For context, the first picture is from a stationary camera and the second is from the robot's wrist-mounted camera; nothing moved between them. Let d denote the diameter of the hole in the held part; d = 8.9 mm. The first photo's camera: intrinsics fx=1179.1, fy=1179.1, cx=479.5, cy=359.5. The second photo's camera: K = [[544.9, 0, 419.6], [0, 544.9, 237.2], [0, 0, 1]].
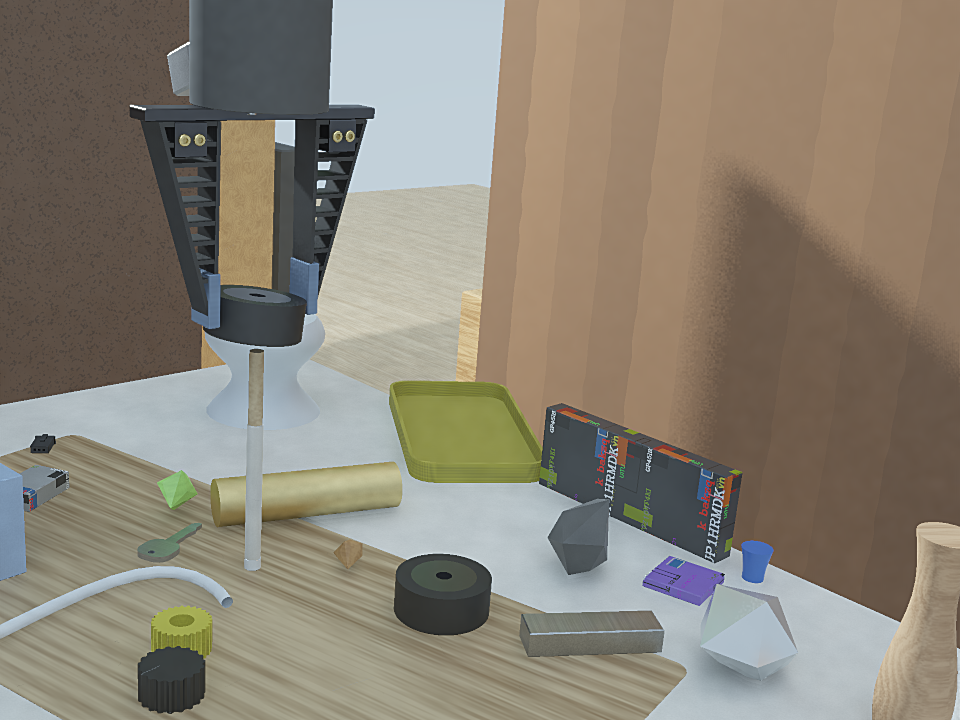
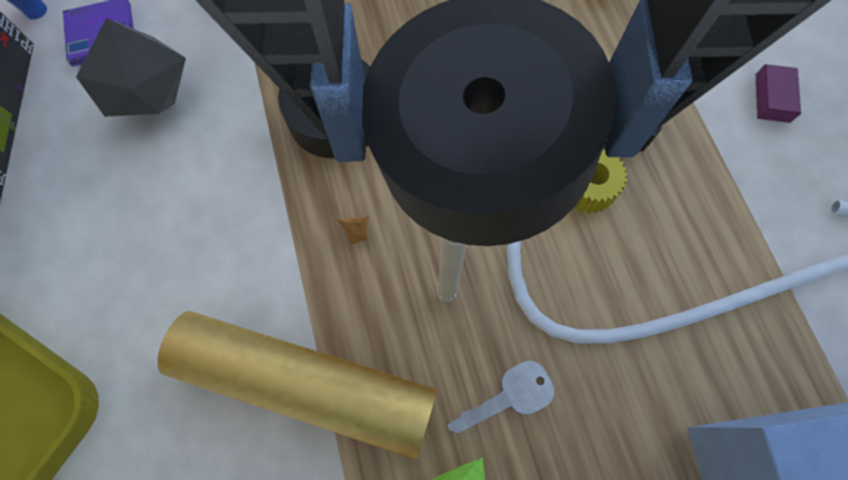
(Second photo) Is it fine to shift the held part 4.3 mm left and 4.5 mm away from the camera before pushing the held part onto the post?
Not yet. That move goes the wrong way. Swing the held part's rear end 7° right, pivoting on its lower end. Shift the held part 4.3 mm left and 4.5 mm towards the camera. Then slide it straight on.
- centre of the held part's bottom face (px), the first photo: [252, 335]
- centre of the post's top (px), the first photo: [256, 350]
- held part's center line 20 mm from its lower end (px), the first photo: [257, 298]
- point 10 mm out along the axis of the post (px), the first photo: [257, 333]
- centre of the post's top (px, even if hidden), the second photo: [463, 177]
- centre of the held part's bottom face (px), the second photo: [486, 145]
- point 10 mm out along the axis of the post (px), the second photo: [466, 159]
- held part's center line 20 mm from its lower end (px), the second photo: [484, 100]
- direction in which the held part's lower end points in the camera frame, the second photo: [0.14, 0.31, 0.94]
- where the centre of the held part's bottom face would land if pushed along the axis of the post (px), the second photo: [482, 164]
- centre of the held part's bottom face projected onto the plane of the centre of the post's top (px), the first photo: [252, 353]
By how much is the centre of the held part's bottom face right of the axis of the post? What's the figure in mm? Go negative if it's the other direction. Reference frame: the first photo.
-2.5
